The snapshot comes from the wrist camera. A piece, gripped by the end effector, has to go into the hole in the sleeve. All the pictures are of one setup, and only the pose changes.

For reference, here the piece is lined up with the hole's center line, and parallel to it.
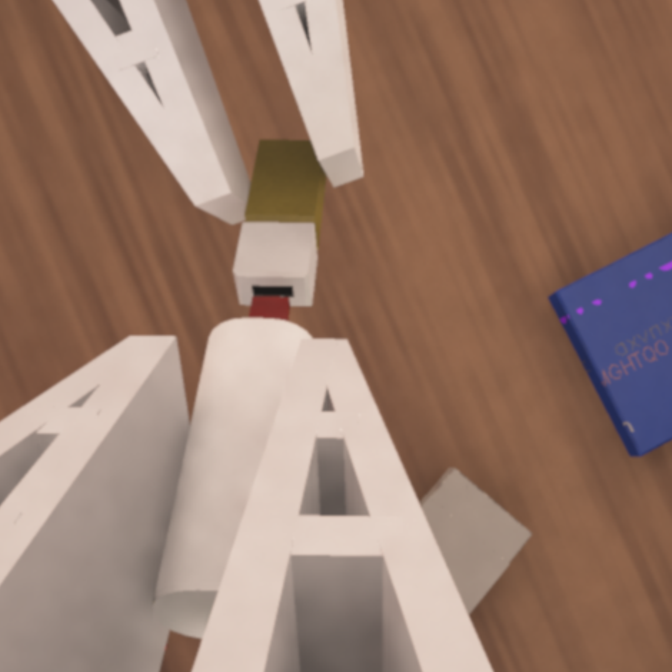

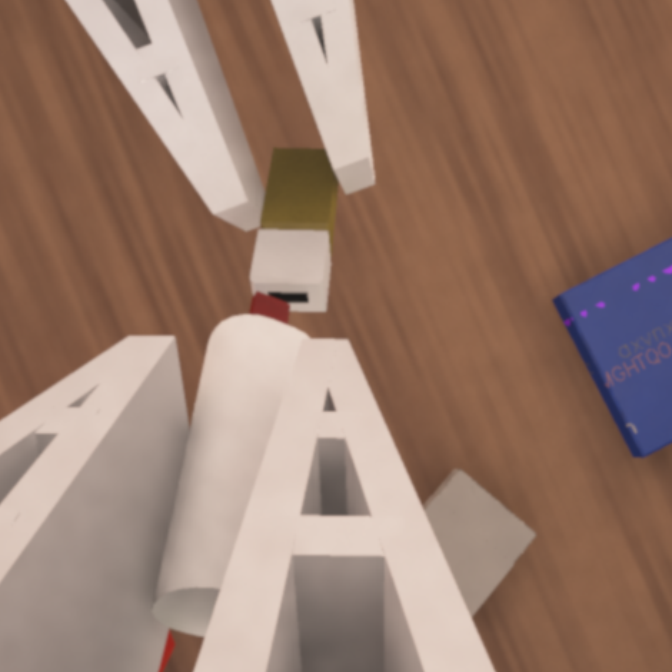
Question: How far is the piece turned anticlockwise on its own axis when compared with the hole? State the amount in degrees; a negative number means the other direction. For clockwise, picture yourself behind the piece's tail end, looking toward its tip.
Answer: -30
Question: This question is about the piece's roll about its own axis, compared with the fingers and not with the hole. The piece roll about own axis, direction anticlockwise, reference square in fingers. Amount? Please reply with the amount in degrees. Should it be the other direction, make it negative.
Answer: -30
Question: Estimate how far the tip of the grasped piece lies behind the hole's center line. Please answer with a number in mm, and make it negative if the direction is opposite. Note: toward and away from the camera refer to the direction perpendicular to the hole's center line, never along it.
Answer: -1.5
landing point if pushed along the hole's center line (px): (273,285)
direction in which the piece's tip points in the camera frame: [0.00, -0.78, 0.62]

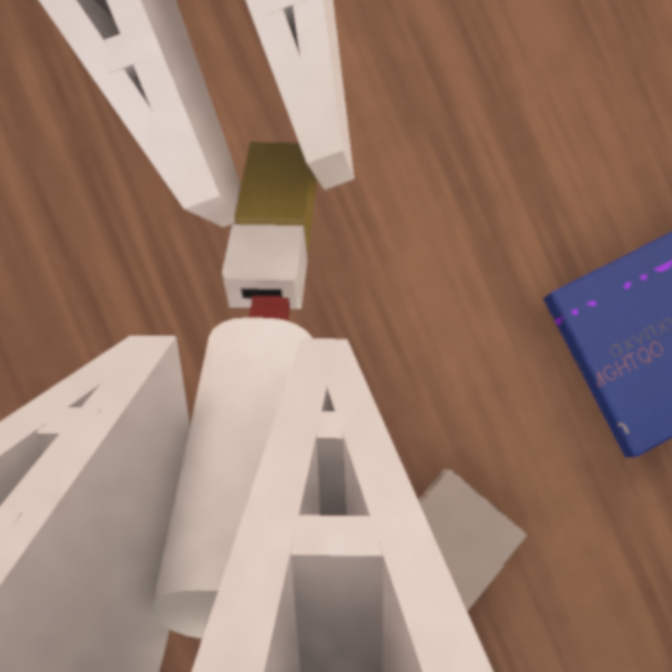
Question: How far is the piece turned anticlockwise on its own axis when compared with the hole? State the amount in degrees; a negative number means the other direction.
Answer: 0
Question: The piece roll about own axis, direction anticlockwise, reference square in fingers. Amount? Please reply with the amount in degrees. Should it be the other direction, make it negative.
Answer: 0
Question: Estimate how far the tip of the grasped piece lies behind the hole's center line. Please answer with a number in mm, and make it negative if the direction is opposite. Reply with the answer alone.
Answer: -0.6
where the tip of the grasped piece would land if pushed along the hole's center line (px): (272,291)
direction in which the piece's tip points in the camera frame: [0.00, -0.78, 0.62]

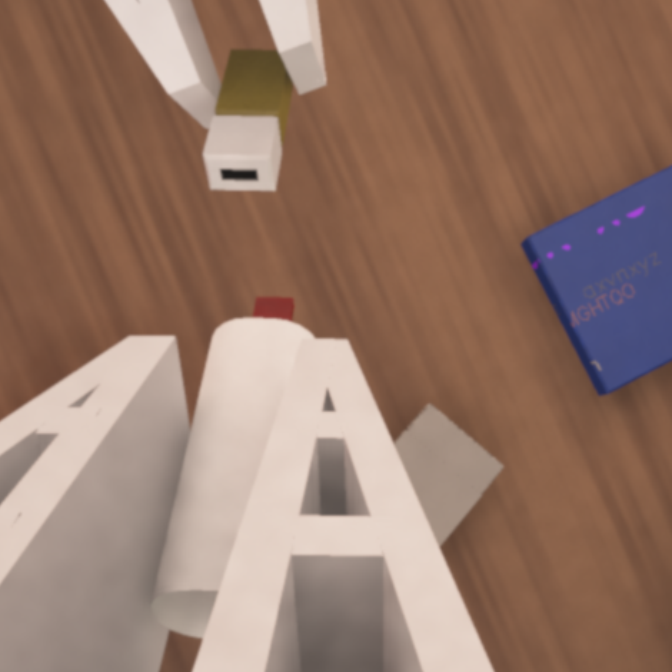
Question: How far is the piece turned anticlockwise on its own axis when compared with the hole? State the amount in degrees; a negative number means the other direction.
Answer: 0
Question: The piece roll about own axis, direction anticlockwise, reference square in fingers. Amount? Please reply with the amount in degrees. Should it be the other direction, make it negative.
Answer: 0
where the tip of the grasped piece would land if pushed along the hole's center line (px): (292,185)
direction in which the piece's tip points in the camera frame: [0.02, -0.78, 0.62]

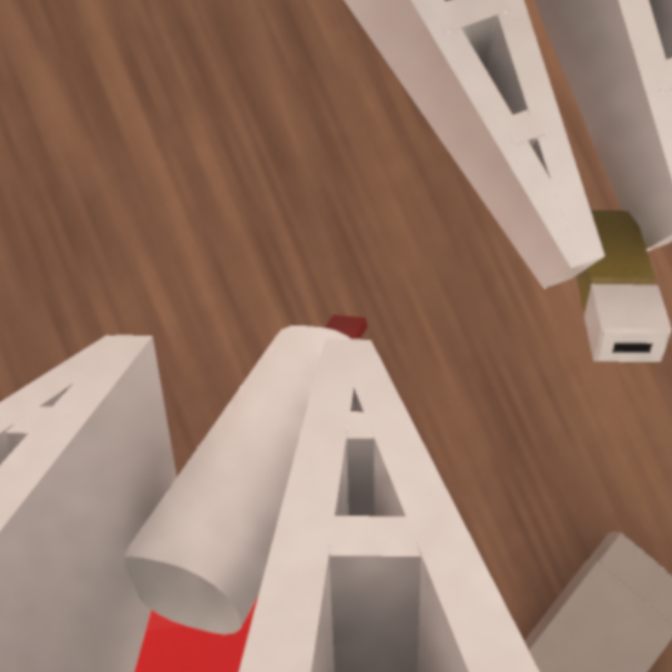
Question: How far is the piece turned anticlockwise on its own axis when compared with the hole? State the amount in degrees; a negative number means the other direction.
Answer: 12
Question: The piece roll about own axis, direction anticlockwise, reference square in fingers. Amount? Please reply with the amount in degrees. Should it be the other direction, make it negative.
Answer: 12
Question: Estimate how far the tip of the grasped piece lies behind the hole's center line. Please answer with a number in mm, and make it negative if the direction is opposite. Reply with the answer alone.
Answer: -9.9
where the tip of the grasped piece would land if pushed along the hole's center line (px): (351,307)
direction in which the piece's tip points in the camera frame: [0.33, -0.68, 0.66]

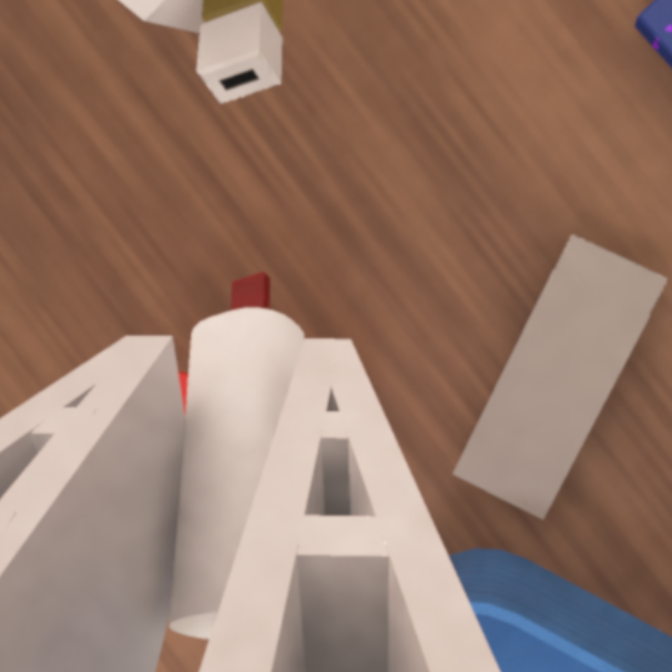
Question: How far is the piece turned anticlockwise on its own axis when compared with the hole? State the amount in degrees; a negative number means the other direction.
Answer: 4
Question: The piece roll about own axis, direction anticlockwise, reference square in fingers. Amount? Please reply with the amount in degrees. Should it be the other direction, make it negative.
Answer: 25
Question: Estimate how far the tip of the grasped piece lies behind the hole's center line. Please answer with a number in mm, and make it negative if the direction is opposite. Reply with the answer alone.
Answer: 3.3
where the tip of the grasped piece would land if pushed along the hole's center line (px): (258,105)
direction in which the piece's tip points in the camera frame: [-0.06, -0.88, 0.47]
